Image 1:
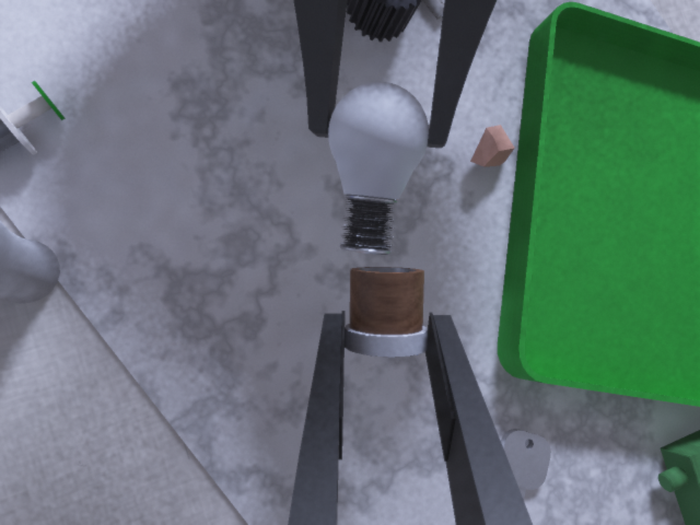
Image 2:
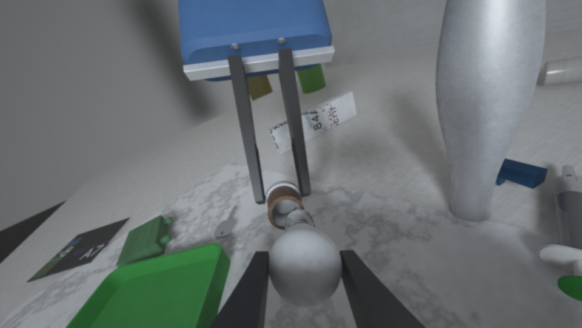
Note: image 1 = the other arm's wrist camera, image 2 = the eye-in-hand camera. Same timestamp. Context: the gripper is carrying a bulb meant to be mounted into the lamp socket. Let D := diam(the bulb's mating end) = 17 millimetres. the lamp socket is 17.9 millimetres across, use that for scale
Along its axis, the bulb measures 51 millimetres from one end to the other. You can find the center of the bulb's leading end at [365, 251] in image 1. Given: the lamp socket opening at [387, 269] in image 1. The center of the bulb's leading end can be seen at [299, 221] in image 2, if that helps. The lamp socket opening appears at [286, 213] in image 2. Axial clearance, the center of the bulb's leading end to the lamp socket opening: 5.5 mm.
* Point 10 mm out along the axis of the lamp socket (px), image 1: [387, 237]
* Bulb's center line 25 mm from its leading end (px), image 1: [374, 171]
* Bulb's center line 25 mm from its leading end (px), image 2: [302, 247]
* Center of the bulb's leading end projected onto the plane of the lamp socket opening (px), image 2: [297, 217]
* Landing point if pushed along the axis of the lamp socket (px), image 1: [365, 268]
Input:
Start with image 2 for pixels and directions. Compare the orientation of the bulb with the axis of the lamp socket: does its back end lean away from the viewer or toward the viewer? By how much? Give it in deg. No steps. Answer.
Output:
Toward, 3 degrees
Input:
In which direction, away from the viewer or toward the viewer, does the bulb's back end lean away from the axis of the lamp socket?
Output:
Toward
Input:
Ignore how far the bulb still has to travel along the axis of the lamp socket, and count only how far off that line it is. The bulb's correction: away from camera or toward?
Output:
Toward the camera.
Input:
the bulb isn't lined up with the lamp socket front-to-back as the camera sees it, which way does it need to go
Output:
forward, toward the camera
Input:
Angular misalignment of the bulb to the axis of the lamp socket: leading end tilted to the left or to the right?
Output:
Right
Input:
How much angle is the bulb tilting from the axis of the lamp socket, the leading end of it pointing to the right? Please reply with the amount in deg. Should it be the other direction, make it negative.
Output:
+5
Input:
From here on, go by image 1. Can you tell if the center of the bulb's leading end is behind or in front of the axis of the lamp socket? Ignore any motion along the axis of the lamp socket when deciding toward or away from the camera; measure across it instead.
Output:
Behind
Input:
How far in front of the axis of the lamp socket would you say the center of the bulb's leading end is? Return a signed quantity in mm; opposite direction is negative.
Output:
-3.4
